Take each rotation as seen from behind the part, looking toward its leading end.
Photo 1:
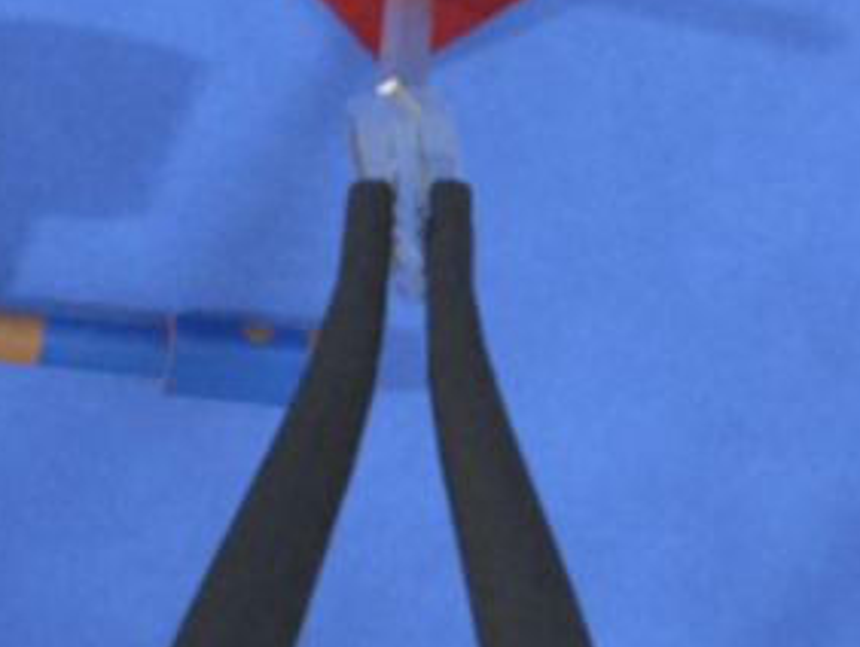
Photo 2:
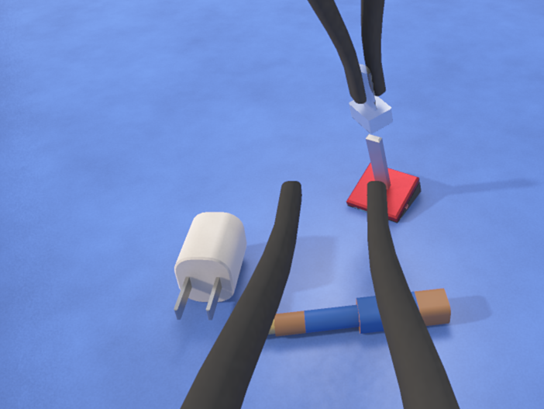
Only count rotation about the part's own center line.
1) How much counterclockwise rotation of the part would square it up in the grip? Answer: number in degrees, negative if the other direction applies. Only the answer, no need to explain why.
-8
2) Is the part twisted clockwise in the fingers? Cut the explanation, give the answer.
No
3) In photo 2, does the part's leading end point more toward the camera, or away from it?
Away
